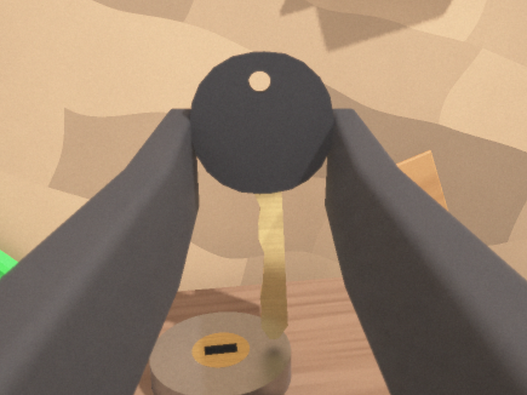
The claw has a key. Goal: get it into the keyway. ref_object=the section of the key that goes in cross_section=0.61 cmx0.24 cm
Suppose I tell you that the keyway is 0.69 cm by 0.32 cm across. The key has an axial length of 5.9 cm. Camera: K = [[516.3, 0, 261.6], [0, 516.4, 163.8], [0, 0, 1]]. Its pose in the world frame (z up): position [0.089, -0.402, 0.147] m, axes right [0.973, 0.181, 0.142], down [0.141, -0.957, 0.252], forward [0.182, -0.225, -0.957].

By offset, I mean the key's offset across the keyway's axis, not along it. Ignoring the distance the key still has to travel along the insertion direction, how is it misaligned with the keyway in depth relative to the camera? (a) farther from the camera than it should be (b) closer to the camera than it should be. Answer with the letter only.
a
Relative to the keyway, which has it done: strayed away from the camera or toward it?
away
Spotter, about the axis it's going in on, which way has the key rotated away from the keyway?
Clockwise
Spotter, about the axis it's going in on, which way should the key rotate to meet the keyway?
Counterclockwise
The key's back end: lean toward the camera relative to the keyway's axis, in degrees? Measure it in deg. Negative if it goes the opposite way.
0
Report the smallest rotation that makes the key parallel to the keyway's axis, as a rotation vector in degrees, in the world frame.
[0, 0, -2]
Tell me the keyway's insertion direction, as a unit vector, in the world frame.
[0.20, -0.98, 0.00]
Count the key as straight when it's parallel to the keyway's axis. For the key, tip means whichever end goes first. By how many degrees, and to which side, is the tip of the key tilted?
2° to the right
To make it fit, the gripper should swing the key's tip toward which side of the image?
Left
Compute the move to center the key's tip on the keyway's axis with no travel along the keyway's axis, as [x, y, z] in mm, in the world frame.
[-11.1, -2.3, 0.1]
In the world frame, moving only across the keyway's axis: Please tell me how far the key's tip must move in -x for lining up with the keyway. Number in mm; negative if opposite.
11.1
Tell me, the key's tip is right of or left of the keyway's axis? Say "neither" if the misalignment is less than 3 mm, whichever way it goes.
Right
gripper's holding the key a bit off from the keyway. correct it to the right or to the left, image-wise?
to the left
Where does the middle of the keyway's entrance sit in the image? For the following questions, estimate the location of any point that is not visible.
(220, 349)
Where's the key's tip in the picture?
(273, 335)
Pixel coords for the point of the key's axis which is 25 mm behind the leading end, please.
(267, 225)
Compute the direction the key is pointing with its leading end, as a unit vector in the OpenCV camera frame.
[0.06, 0.96, 0.26]
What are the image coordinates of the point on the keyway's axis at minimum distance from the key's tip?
(220, 341)
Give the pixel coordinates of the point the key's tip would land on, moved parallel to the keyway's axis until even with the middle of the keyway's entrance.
(274, 343)
